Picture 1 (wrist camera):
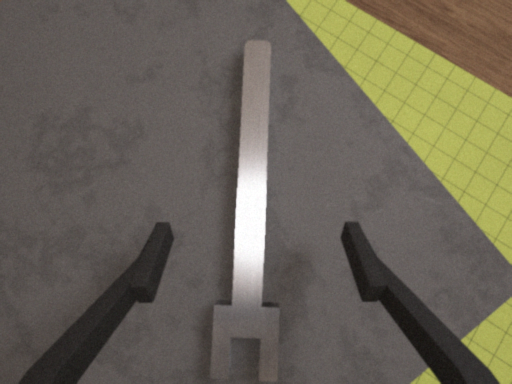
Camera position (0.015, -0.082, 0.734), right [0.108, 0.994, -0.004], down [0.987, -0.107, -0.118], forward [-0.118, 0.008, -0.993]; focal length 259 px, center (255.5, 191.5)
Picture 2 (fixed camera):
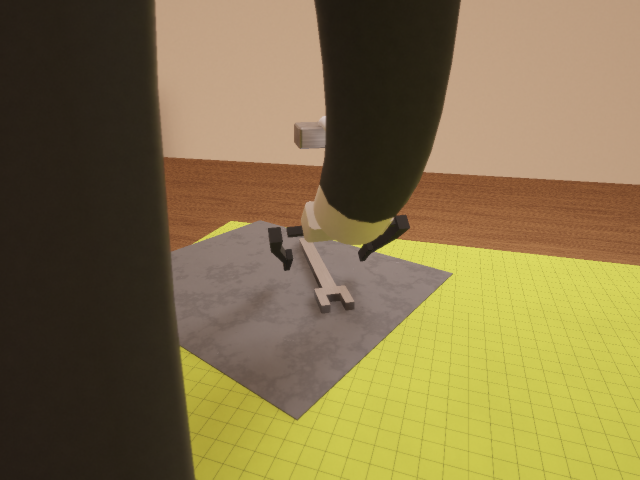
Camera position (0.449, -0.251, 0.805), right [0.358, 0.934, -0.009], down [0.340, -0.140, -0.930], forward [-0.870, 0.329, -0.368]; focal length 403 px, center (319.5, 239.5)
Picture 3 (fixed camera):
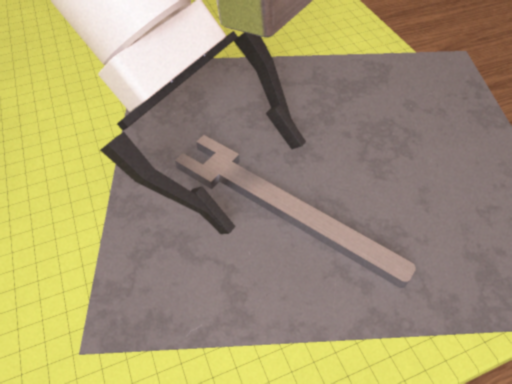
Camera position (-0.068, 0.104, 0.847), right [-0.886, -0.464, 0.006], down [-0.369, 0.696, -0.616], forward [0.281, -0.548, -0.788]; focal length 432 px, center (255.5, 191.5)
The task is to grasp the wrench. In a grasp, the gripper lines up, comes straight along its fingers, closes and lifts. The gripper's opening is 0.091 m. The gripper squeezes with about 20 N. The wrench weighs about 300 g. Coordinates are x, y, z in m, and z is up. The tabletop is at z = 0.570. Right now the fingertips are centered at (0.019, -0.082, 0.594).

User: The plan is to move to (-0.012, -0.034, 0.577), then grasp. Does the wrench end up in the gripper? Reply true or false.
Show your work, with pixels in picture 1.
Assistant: Open fingertips: (254, 170) and (403, 169)
Their height above the table: 0.007 m
Way in: a finger hits the wrench at (253, 187).
Answer: false
